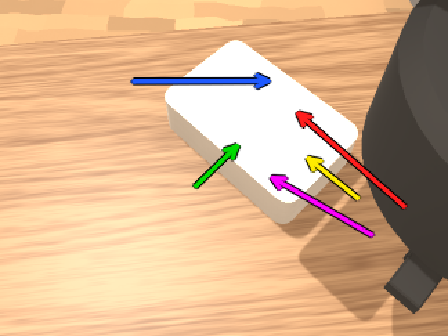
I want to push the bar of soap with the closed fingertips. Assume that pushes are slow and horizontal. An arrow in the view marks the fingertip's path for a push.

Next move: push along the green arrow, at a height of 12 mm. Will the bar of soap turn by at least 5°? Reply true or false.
false
